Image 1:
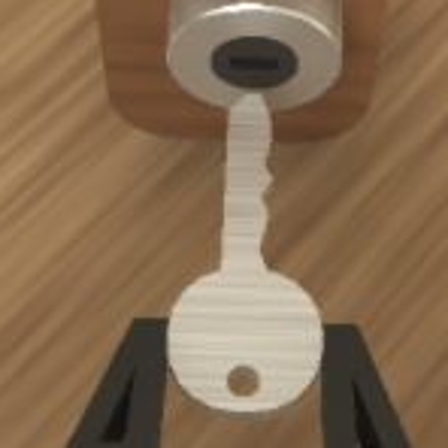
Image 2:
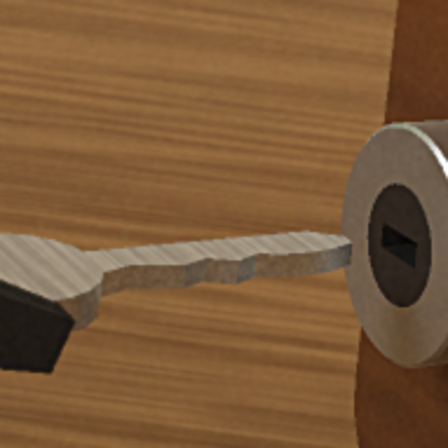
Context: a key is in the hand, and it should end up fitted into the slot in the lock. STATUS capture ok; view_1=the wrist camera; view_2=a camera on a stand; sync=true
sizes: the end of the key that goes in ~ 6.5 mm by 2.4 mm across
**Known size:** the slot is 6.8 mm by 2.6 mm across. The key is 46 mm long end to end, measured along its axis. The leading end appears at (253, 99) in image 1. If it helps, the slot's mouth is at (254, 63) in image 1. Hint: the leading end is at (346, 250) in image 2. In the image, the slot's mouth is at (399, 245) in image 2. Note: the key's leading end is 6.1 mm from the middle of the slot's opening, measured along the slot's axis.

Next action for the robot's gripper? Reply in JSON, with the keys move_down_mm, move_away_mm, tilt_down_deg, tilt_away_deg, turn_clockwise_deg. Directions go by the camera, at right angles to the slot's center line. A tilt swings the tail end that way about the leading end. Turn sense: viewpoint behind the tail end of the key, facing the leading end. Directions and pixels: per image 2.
{"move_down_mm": 0.0, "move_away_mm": 0.0, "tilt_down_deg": 0, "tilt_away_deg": 0, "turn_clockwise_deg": 0}
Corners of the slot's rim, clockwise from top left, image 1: (230, 56), (278, 58), (278, 69), (230, 68)
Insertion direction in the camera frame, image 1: [0.03, -0.84, 0.55]
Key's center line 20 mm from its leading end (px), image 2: (161, 269)
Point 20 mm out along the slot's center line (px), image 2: (220, 263)
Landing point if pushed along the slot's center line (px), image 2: (399, 245)
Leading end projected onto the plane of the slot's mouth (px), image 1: (254, 63)
